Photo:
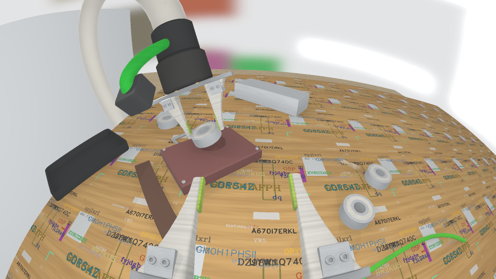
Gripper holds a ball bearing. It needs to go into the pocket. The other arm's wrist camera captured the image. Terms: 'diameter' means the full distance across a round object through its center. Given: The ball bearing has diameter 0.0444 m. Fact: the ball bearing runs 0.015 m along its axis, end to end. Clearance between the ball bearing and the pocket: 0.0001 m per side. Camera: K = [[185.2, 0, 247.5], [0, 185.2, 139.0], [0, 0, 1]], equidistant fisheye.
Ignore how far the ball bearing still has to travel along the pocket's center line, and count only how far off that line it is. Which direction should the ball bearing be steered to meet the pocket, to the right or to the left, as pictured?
It should be steered to the right.
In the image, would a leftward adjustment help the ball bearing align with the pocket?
No
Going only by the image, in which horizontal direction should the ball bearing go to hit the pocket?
Rightward
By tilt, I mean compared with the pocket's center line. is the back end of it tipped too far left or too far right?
left
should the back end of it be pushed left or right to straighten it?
right
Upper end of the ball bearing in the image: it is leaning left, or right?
left
